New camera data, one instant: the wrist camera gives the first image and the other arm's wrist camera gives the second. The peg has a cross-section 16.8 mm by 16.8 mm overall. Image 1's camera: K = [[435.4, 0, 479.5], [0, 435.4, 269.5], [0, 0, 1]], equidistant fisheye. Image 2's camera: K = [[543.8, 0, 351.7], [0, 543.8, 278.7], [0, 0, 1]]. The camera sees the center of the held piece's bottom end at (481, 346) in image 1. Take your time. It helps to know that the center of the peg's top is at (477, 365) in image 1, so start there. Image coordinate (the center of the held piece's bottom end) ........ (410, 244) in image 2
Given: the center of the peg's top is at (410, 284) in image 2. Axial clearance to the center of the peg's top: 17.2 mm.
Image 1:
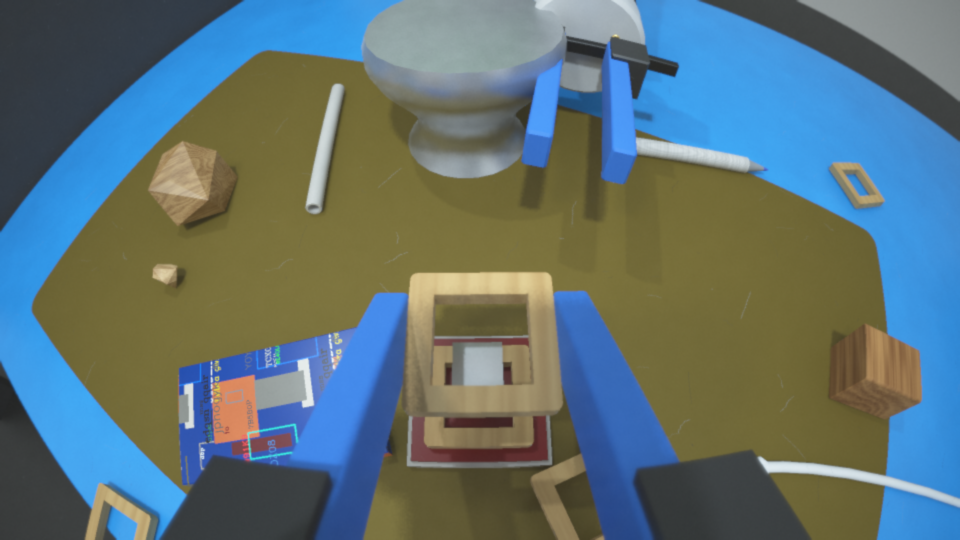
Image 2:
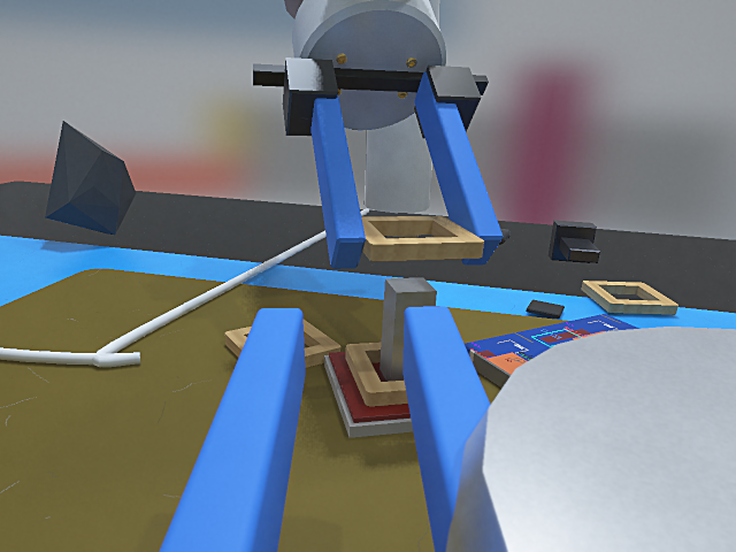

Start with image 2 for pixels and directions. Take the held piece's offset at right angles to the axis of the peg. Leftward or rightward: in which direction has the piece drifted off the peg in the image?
Leftward
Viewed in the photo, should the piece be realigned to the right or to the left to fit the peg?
Right
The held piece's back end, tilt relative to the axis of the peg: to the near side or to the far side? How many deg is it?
0.3° to the near side
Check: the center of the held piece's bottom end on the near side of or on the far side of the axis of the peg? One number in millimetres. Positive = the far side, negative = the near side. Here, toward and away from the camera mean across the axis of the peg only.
-0.5
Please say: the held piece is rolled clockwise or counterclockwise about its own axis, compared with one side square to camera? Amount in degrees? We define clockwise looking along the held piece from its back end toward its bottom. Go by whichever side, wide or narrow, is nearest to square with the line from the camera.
18.9° counterclockwise
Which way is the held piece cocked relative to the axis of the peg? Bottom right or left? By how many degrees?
0.2° right
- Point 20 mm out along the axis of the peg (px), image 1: (476, 342)
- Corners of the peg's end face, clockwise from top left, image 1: (452, 342), (502, 342), (503, 389), (451, 389)
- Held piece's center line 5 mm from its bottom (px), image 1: (481, 339)
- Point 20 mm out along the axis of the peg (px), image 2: (414, 237)
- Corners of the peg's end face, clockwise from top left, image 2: (385, 278), (423, 277), (437, 291), (396, 292)
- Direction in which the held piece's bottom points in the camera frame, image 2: [-0.03, 0.94, 0.33]
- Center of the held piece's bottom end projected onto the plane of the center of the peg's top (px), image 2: (407, 284)
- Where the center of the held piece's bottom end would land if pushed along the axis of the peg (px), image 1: (481, 365)
